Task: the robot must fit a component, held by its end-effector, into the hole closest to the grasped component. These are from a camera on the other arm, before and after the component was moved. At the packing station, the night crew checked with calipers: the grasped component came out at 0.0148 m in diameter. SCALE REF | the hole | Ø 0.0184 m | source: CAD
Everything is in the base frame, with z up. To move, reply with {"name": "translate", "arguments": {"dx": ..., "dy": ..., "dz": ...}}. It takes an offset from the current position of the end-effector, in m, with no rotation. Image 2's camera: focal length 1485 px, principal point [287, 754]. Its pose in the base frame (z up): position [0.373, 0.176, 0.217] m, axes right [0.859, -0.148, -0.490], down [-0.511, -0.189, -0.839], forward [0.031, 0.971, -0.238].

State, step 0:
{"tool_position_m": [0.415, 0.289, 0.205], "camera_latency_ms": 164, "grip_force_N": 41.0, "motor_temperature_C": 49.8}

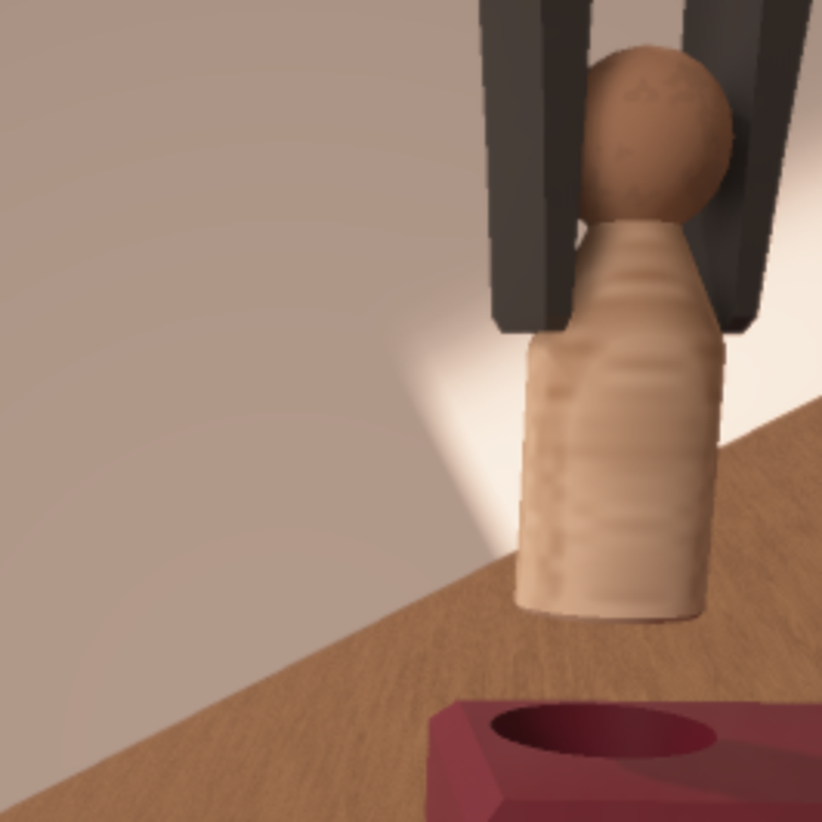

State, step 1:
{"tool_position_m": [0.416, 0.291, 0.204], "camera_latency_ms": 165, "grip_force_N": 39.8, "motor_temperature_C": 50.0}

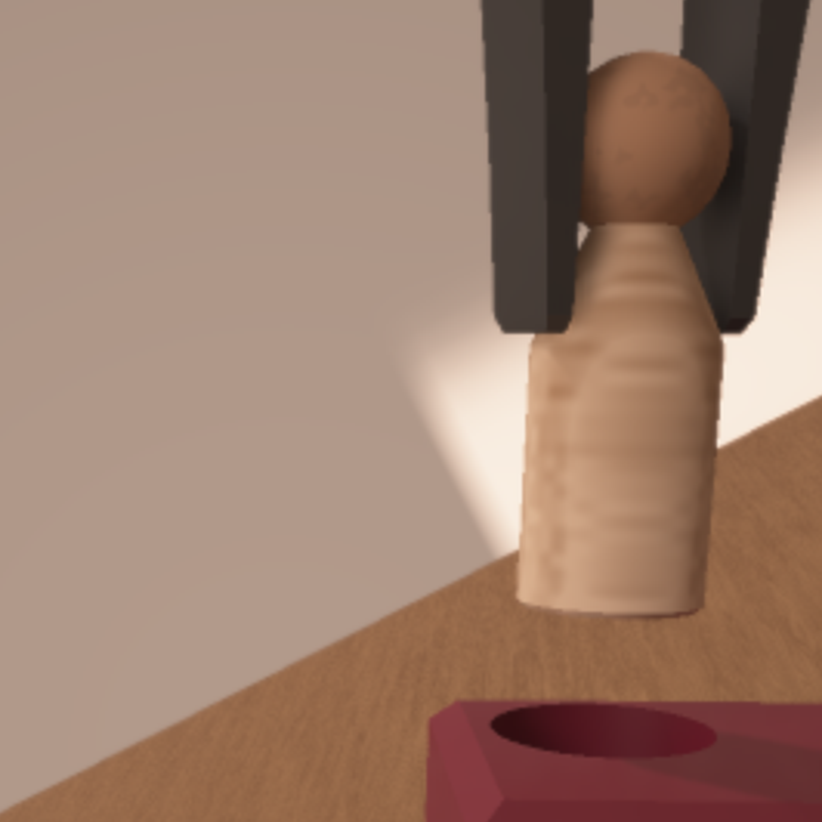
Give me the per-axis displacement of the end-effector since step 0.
[0.001, 0.002, -0.001]
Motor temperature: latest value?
50.0 C
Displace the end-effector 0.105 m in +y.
{"name": "translate", "arguments": {"dx": 0.000, "dy": 0.105, "dz": 0.000}}
